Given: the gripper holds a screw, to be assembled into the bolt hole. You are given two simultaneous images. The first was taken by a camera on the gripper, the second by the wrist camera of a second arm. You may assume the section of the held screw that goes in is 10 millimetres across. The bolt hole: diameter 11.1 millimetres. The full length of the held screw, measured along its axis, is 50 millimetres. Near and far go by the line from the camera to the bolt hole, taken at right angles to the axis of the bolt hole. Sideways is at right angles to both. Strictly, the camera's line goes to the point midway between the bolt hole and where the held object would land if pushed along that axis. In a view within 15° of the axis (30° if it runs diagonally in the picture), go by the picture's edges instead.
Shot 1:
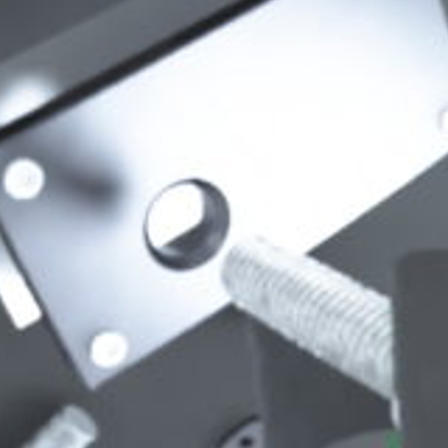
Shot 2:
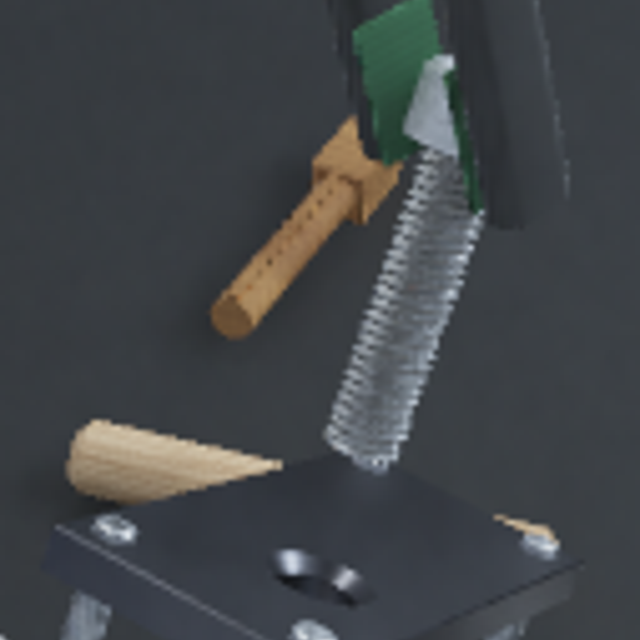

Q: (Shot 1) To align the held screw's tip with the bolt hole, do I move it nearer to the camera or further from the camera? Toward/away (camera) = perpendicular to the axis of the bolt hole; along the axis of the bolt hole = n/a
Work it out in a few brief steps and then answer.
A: Shot 1: leading end at [248, 267], bolt hole at [188, 225]
Shot 2: leading end at [360, 448], bolt hole at [319, 578]
Let g be the gap along the axis, d the offset away from shot 1's camera, and s the offset downward in shot 1
s ≈ 0.7 mm
In shot 1 it looks 9.7 mm out along the axis: 0.56 g + 0.83 d = 9.7
In shot 2 it looks 17.1 mm out along the axis: 0.94 g + 0.04 d - 0.35 s = 17.1
Solving: g = 18.5 mm, d = -0.8 mm
Final answer: Further

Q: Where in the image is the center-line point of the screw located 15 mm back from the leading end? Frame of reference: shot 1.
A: [313, 306]

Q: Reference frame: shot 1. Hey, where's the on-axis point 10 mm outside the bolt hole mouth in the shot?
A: [223, 246]

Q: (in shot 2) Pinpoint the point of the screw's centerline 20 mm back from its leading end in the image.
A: [411, 302]

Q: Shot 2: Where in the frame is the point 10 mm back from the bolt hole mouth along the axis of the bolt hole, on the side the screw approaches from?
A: [344, 509]

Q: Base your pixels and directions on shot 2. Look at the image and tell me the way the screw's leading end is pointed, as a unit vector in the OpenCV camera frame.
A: [-0.27, 0.86, 0.44]

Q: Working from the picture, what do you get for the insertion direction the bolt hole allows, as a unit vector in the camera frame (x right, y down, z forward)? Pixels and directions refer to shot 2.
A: [-0.27, 0.86, 0.44]

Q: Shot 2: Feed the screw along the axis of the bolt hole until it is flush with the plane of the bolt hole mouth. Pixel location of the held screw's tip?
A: [313, 578]

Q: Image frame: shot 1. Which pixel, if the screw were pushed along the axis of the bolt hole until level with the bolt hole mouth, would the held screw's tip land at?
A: [182, 226]

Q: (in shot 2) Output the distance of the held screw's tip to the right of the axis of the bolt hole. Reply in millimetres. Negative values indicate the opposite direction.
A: -0.7
